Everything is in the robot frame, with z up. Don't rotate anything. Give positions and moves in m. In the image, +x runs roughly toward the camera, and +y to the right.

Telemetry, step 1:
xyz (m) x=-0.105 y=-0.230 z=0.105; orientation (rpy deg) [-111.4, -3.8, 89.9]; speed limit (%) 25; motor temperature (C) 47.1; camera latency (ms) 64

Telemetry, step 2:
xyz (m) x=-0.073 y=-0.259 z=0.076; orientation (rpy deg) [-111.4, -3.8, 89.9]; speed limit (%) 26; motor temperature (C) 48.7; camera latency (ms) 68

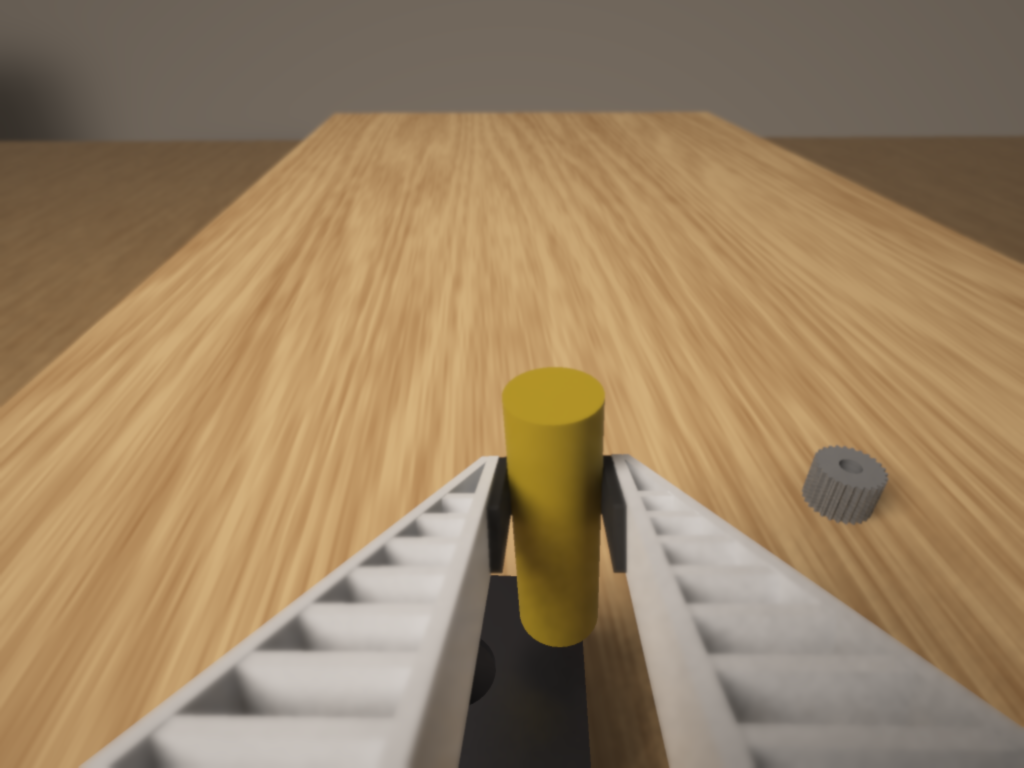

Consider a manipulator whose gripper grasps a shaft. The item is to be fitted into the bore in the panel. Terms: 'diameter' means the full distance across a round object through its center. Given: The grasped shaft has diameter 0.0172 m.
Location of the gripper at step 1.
x=-0.105 y=-0.230 z=0.105
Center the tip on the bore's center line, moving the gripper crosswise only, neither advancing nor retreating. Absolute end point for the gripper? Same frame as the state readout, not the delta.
x=-0.066 y=-0.281 z=0.076
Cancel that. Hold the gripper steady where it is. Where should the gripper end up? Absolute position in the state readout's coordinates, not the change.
x=-0.073 y=-0.259 z=0.076
